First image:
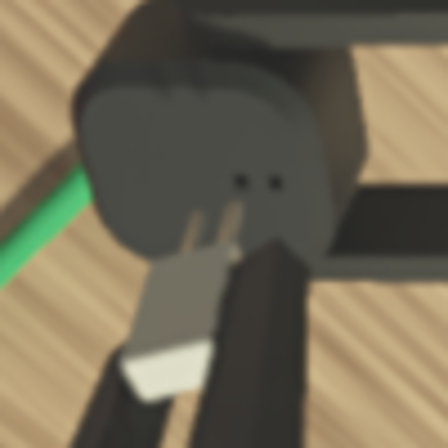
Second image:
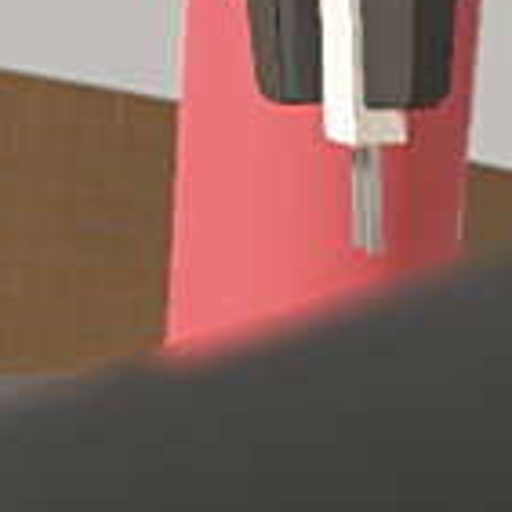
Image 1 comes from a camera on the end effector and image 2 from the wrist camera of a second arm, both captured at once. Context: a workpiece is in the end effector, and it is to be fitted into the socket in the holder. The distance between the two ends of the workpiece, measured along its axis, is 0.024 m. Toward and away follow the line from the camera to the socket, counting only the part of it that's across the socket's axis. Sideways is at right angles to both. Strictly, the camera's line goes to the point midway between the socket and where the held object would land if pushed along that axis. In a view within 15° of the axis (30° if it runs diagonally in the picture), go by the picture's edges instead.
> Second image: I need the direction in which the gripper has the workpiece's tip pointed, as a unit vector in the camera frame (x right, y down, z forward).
[0.04, 0.96, 0.27]
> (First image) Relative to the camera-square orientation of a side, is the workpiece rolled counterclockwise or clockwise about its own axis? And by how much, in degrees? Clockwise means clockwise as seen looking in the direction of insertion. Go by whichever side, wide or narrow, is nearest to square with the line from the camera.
Unclear from this view: probably between 25.0° counterclockwise and 54.0° counterclockwise. A closer look or another angle would help.
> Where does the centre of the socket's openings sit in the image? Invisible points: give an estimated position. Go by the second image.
(332, 366)
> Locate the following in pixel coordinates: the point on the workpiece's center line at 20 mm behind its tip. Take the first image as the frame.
(182, 343)
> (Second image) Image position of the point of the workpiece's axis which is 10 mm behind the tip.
(364, 132)
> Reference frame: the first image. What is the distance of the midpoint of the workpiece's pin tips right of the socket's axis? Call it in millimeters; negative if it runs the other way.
-2.0
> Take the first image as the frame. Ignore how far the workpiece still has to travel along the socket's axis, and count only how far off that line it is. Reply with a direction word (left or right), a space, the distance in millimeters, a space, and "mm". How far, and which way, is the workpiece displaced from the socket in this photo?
left 2.0 mm
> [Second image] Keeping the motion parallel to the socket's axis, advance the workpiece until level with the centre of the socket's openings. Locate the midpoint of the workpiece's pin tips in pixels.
(372, 364)
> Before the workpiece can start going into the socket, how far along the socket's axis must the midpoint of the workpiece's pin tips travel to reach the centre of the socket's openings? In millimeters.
10.0 mm
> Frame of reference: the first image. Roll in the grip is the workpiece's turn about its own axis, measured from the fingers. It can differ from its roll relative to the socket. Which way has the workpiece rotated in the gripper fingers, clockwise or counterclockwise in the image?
Clockwise
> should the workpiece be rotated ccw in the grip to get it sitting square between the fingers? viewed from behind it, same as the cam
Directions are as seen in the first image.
yes
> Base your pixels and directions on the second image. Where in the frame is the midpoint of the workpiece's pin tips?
(368, 248)
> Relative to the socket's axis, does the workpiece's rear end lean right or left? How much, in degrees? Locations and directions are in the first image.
Right, 7.9°
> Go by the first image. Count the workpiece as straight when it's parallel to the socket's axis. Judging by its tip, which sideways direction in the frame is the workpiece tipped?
Left
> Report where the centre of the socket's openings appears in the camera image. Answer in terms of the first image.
(257, 182)
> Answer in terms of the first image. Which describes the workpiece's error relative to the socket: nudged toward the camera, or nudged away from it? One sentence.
It's nudged toward the camera.
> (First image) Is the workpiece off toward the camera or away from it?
toward
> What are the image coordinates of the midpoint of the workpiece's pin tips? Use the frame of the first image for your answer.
(217, 210)
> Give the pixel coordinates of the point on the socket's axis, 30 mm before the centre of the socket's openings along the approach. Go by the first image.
(156, 373)
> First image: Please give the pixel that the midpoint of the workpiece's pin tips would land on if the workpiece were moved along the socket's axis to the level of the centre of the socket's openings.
(249, 153)
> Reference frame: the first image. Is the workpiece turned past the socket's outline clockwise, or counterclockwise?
counterclockwise
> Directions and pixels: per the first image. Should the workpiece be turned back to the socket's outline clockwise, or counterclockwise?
clockwise
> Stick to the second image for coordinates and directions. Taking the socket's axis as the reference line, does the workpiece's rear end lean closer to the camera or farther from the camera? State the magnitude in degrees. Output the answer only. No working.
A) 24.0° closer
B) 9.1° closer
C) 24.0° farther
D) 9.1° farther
B
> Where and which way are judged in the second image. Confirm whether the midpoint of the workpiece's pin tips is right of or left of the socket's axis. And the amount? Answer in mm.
Right, 3.4 mm
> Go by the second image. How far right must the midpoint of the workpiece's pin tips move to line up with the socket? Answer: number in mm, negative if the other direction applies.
-3.4
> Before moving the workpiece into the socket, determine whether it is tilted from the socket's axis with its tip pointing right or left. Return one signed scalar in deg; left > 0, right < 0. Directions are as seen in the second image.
0.2
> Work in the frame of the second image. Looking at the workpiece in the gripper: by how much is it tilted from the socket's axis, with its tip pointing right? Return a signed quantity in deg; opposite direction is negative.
-0.2
